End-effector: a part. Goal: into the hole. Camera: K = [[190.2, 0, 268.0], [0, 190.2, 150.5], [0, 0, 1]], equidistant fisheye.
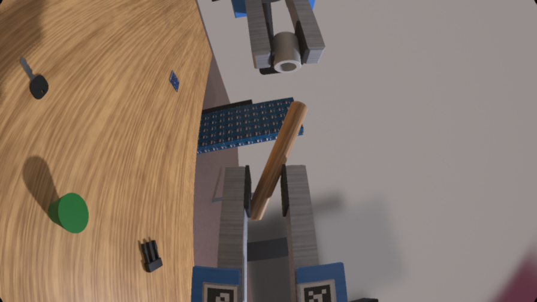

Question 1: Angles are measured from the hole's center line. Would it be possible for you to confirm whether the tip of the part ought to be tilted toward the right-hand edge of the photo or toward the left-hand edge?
It ought to be tilted toward the left-hand edge.

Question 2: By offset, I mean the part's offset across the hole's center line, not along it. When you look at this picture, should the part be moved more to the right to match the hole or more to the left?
left

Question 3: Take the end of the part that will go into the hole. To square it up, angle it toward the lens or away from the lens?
Away from the lens

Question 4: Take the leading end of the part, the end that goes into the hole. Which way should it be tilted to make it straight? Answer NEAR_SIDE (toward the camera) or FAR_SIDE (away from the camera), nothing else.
FAR_SIDE

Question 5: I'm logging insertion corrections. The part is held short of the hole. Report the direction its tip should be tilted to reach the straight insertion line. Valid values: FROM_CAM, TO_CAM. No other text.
FROM_CAM
